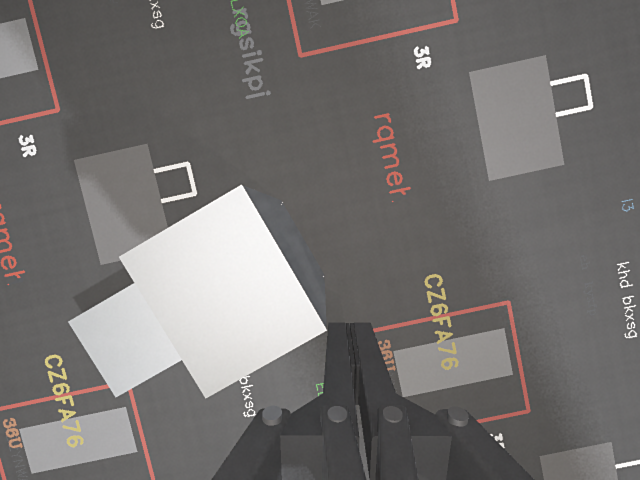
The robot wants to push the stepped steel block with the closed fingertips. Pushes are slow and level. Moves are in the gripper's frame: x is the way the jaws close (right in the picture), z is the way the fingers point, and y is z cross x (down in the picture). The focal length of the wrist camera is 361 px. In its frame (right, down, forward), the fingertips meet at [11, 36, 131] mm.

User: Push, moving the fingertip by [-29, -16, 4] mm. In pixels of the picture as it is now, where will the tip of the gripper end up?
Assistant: [269, 295]

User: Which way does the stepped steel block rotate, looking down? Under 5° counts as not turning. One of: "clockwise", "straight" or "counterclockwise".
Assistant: straight
